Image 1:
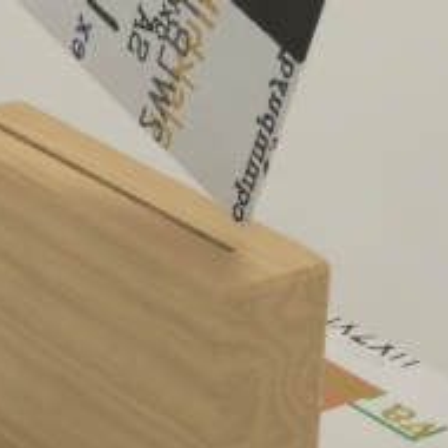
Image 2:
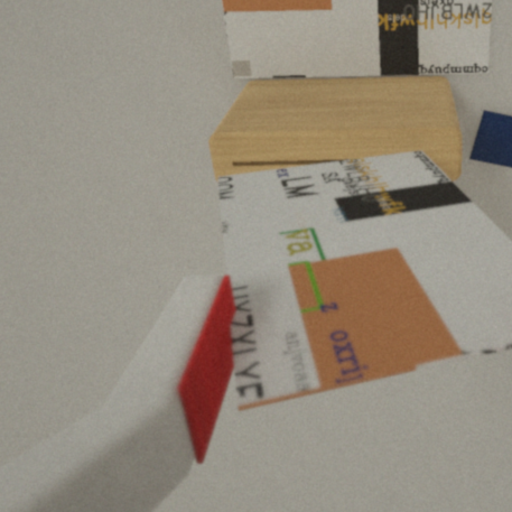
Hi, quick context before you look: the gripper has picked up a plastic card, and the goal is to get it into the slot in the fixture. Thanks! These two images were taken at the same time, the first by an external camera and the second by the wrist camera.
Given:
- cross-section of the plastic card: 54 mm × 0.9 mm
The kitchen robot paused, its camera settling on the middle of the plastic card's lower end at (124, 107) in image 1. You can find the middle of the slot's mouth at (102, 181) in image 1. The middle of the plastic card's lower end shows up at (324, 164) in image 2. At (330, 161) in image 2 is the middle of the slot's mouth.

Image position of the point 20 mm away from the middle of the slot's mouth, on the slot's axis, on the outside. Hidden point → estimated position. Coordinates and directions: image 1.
(105, 32)
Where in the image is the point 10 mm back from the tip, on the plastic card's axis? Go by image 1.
(143, 40)
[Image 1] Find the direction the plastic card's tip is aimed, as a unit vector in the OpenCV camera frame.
[-0.16, 0.71, 0.68]
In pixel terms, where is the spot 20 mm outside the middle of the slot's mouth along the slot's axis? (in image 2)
(322, 195)
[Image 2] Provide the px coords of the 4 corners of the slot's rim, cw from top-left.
(235, 161), (423, 157), (424, 161), (236, 166)
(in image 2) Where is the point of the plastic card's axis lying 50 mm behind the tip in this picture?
(370, 251)
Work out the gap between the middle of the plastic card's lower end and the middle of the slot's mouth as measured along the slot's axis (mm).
9.2 mm
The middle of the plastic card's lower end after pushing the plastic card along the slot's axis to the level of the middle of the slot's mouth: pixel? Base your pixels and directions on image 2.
(327, 150)
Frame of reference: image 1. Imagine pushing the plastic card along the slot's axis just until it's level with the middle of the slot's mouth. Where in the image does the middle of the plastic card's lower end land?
(123, 174)
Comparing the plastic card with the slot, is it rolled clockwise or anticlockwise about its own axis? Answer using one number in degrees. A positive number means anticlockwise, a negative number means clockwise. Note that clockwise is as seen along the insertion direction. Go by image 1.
-0.3
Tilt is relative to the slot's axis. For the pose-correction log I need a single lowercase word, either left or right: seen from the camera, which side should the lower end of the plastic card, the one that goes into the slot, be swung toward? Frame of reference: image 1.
right
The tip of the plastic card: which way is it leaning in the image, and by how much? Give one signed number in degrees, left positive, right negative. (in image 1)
12.9°
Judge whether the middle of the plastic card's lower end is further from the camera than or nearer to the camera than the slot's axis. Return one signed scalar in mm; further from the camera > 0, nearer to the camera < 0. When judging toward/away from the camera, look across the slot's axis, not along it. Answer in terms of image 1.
2.5
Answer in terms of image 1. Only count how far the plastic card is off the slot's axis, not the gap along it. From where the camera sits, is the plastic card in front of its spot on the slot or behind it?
behind
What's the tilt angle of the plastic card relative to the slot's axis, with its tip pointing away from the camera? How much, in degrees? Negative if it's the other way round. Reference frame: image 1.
11.2
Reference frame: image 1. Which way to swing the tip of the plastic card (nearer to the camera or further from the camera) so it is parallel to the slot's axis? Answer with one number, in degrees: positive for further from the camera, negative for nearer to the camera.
-11.2
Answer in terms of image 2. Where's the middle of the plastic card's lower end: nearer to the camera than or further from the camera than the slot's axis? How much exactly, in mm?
Nearer, 3.3 mm
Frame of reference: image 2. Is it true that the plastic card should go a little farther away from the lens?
Yes
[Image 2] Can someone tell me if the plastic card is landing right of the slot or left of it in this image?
It's landing left of it.
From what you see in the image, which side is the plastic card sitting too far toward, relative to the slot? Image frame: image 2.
The left
